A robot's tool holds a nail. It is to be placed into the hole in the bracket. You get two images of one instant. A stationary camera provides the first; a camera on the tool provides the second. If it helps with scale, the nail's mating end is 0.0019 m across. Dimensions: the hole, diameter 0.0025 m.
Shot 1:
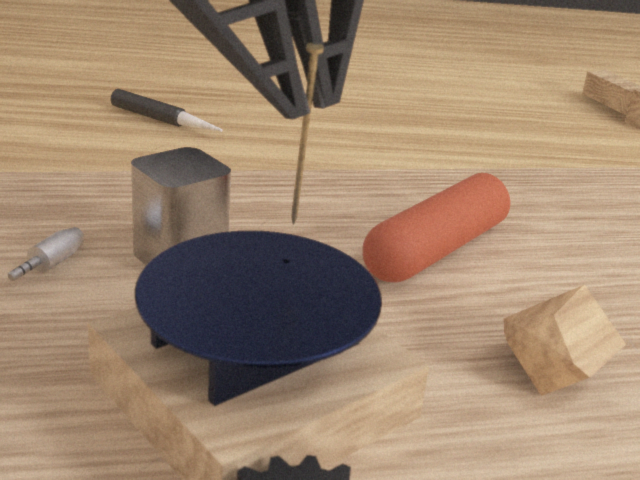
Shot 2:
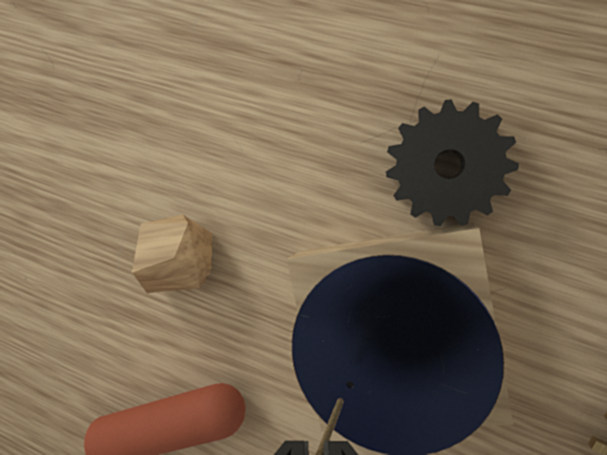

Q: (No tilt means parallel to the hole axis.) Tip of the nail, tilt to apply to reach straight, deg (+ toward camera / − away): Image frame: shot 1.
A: 10°

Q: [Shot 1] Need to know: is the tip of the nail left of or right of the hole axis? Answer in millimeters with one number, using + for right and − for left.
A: 1.3

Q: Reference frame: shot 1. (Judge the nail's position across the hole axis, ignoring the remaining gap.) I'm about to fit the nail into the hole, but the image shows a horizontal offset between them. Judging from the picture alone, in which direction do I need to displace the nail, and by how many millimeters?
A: Left, 1.3 mm.

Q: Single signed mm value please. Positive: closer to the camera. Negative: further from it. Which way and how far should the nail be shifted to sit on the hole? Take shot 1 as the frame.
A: -1.2

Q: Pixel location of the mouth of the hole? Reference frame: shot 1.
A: (285, 261)

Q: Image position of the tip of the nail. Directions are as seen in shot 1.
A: (293, 224)

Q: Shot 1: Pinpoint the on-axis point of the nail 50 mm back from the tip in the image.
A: (312, 65)

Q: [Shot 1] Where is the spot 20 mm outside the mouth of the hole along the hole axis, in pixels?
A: (290, 199)

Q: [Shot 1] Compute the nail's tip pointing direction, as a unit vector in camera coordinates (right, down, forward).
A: [-0.12, 0.78, 0.62]

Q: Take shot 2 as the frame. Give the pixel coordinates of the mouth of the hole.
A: (350, 384)

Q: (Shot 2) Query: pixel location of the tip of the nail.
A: (341, 398)

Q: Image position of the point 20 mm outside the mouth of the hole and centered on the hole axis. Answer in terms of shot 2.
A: (339, 416)

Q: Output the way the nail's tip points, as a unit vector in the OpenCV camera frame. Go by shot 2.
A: [0.22, 0.06, 0.97]

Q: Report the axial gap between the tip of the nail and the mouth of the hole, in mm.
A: 12.8 mm

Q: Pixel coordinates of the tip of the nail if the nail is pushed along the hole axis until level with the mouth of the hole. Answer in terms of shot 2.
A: (348, 379)

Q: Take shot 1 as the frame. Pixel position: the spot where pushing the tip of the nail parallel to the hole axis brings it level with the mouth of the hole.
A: (290, 263)

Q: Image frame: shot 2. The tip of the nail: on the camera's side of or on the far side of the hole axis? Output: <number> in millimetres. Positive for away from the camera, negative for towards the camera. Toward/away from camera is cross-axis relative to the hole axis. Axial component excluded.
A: -1.4

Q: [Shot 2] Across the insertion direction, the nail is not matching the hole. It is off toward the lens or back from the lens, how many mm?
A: Toward the lens, 1.4 mm.
